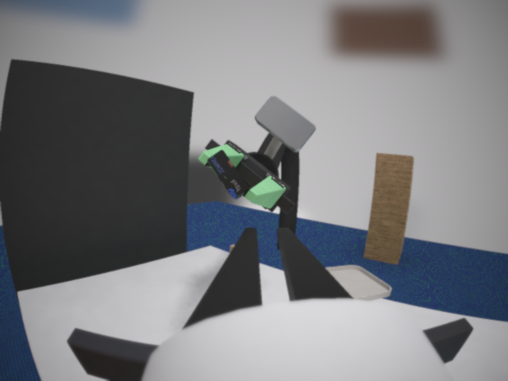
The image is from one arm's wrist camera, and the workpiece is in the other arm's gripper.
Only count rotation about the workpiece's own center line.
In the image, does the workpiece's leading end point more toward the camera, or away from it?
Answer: Toward

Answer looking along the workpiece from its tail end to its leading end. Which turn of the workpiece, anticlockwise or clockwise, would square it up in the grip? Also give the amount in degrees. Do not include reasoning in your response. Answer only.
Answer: Clockwise, 17°
